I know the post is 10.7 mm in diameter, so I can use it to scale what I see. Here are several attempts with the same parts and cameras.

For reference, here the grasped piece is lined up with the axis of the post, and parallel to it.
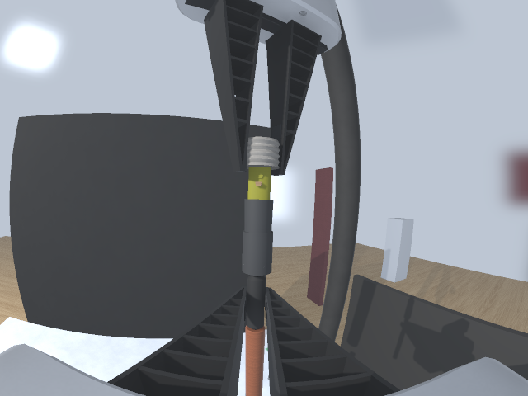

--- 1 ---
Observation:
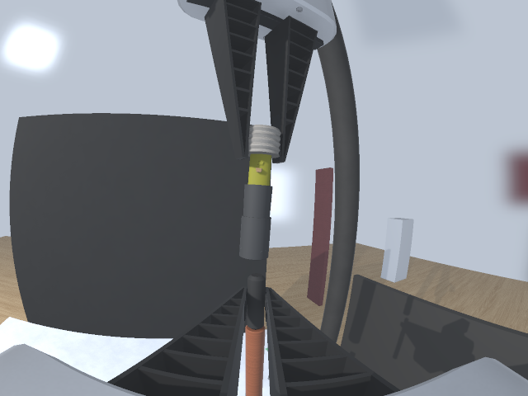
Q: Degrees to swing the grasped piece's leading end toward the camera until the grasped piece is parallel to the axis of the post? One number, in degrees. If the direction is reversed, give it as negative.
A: 0
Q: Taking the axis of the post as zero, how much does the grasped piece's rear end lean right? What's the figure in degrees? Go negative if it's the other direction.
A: 2
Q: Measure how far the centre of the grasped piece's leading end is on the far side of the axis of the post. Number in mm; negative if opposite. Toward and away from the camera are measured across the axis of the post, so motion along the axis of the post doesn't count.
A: 4.0
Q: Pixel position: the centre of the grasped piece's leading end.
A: (253, 256)
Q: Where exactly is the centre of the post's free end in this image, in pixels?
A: (256, 275)

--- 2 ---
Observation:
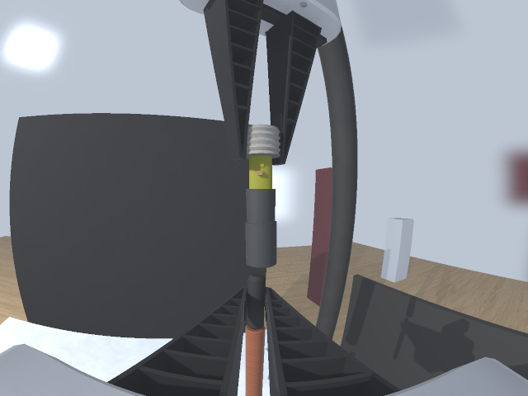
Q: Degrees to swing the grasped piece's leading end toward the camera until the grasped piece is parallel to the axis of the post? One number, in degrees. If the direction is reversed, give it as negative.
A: 2
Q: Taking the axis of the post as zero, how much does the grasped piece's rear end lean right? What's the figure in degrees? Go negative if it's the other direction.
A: -2
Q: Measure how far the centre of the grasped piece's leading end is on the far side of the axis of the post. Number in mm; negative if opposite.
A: -2.7
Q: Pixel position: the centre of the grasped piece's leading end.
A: (261, 263)
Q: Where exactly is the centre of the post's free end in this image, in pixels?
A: (256, 275)

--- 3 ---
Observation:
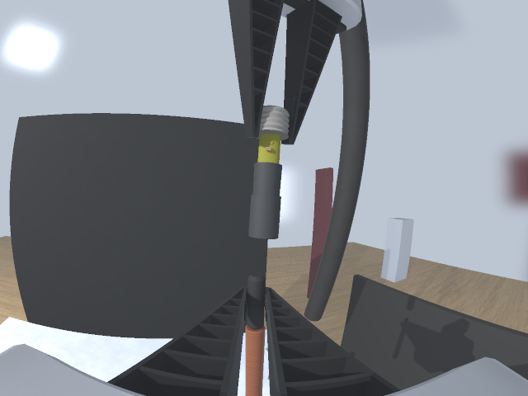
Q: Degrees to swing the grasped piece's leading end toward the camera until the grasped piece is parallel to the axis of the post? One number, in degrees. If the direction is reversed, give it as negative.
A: -2
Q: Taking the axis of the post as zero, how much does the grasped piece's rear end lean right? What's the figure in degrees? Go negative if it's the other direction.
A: 2
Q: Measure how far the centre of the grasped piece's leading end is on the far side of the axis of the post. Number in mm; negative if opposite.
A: 2.0
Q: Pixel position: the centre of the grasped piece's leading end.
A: (263, 237)
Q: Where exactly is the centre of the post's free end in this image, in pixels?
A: (256, 275)

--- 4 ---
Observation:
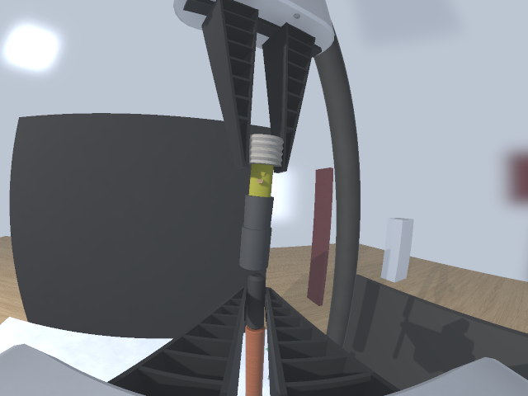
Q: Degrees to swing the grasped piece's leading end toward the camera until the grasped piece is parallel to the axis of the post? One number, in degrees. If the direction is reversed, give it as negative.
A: 5
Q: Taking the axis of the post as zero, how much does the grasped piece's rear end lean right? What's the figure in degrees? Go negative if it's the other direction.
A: 3
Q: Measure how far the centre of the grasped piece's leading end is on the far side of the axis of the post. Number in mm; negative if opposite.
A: 4.7
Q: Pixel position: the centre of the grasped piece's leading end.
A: (253, 265)
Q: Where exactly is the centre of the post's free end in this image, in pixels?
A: (256, 275)

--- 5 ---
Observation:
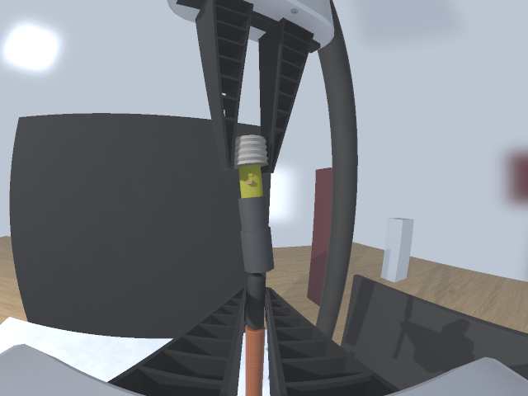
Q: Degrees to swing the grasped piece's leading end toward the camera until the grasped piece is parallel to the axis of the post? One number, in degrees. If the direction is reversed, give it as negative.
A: 0
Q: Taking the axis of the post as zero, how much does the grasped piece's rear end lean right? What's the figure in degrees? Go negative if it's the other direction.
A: -7
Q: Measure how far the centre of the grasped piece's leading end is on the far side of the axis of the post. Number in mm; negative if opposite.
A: 0.6
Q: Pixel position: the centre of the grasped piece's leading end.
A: (259, 268)
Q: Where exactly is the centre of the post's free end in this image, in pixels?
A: (256, 275)

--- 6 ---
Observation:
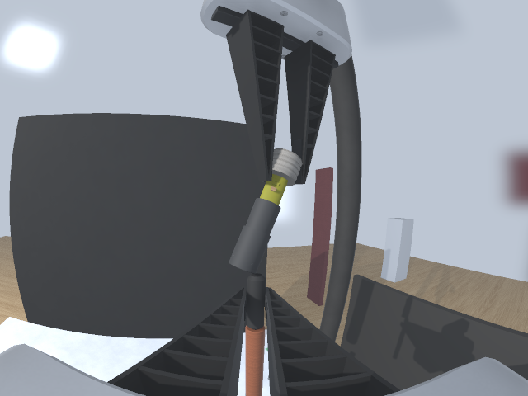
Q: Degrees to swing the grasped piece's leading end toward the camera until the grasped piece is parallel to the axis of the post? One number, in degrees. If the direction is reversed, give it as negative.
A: -13
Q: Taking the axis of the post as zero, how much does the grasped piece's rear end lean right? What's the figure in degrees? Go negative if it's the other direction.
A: 21
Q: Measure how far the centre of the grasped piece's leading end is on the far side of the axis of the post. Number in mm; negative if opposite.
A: 1.5
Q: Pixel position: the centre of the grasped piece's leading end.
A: (242, 268)
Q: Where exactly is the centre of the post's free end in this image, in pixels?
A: (256, 275)

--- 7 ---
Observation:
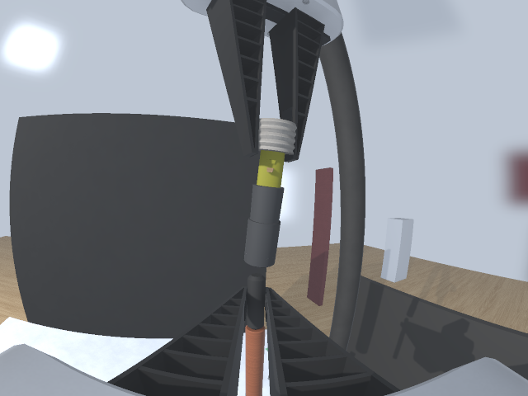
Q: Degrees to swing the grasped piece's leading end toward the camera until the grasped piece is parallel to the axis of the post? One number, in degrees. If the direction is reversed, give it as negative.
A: 8
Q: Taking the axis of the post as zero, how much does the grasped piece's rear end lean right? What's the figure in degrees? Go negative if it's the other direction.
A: 5
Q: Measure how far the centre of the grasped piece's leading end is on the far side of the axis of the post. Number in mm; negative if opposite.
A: -4.8
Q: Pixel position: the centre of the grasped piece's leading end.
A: (259, 261)
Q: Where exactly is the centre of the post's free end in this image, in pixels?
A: (256, 275)
